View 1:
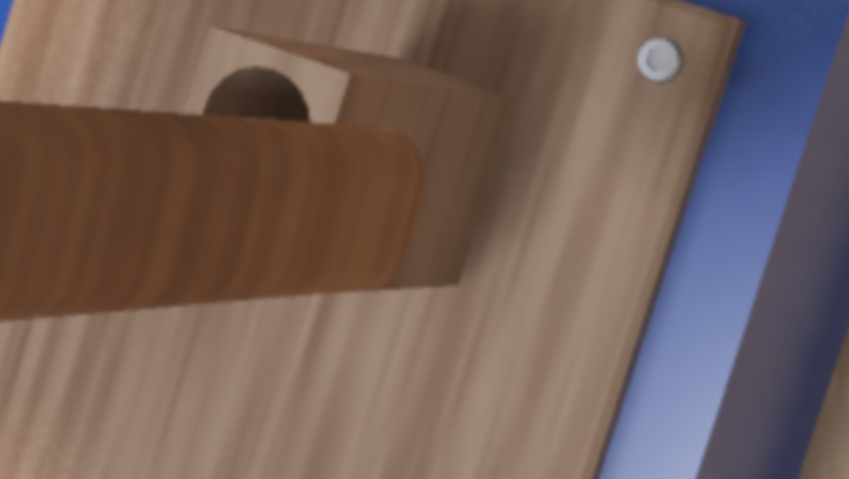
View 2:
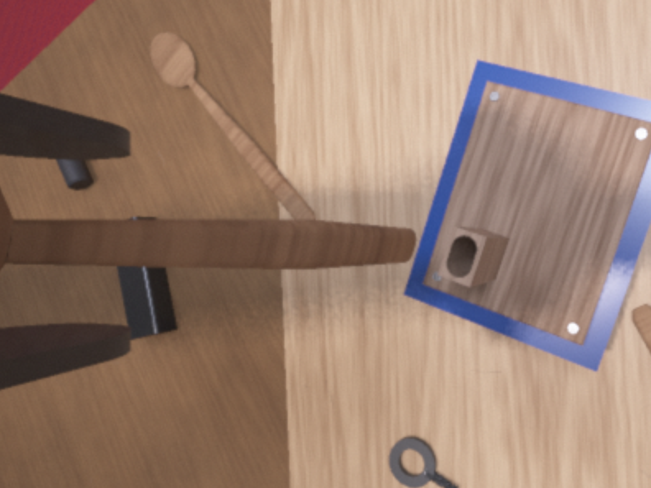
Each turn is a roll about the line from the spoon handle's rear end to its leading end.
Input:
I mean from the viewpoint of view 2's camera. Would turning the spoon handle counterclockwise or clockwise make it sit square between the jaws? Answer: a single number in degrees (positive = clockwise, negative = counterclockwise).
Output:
-15

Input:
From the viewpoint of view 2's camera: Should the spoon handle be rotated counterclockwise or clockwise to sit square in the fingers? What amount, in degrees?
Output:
15 degrees counterclockwise
